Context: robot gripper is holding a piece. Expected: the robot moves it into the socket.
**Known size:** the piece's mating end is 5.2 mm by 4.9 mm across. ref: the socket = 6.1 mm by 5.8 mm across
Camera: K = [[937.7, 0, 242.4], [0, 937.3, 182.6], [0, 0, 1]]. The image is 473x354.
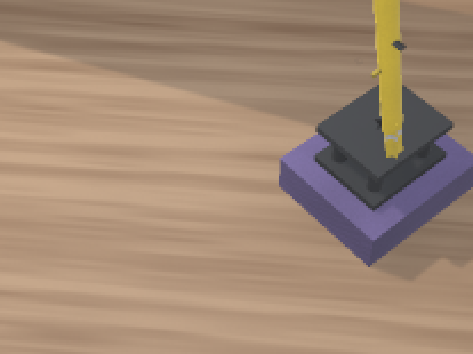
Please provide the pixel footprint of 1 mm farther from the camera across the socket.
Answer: 2.5

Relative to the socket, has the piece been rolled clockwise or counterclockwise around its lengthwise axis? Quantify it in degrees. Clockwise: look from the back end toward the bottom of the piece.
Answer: Hard to tell from this view: probably between 33° clockwise and 9° counterclockwise. I'd look again from closer, or from another side.

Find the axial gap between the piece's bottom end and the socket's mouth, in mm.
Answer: 3.8

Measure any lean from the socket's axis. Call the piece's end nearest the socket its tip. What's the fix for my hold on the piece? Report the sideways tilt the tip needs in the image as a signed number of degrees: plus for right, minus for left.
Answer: -7°

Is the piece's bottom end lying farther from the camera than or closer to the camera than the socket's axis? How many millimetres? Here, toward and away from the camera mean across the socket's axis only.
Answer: 13.7 mm closer

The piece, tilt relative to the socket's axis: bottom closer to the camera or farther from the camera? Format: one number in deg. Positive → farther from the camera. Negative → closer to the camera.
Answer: 8

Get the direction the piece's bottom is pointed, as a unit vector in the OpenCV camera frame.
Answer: [0.16, 0.52, 0.84]

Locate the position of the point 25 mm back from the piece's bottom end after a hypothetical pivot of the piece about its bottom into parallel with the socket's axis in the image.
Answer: (403, 91)

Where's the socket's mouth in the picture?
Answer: (384, 123)

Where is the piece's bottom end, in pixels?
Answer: (393, 152)

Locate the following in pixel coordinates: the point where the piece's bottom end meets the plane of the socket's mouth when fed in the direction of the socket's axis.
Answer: (391, 160)
